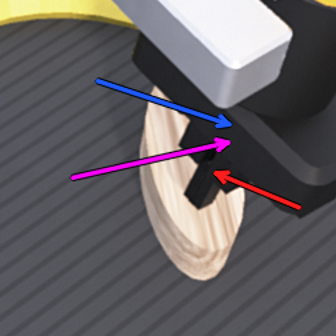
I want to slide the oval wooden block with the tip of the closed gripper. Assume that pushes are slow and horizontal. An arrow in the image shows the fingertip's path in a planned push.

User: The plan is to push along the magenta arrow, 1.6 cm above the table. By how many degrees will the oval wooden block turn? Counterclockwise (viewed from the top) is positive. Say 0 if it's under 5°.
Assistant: -51
